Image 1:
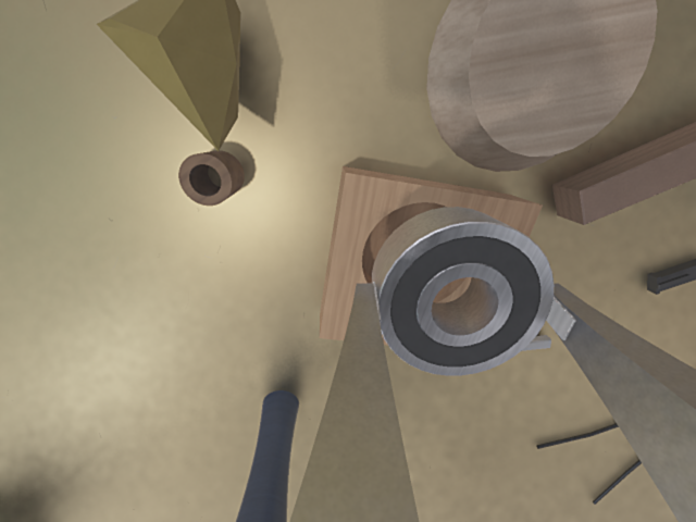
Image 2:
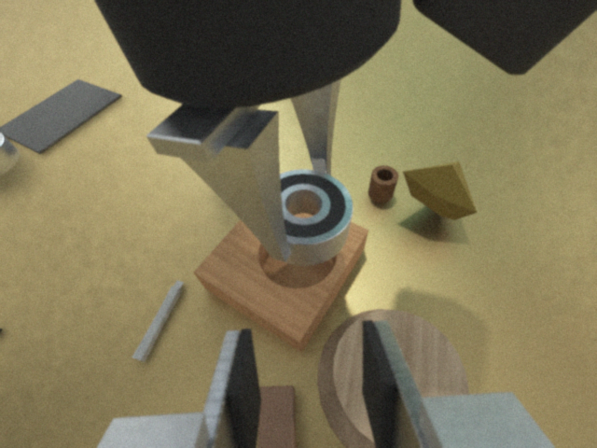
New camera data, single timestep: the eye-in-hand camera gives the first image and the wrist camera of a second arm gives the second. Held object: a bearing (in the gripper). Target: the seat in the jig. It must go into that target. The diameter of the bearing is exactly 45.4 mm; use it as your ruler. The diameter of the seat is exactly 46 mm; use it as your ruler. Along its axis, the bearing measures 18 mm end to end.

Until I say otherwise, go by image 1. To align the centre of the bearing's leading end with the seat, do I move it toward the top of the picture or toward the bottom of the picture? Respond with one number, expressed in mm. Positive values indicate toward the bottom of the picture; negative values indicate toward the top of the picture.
4.7
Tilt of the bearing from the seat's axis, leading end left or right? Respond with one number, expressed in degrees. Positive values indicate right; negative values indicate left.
3
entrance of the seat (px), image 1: (418, 259)
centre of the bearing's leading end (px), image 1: (443, 278)
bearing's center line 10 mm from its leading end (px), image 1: (454, 293)
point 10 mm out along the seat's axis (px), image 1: (425, 269)
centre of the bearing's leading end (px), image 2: (303, 226)
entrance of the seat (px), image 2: (297, 251)
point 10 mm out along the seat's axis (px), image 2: (296, 242)
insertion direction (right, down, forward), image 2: [0.05, 0.57, 0.82]
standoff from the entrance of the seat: 27.9 mm
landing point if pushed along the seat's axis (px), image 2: (305, 253)
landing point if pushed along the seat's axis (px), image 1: (418, 248)
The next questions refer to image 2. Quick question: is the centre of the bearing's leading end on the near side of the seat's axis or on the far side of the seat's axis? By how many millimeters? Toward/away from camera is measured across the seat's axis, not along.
1.9 mm to the near side
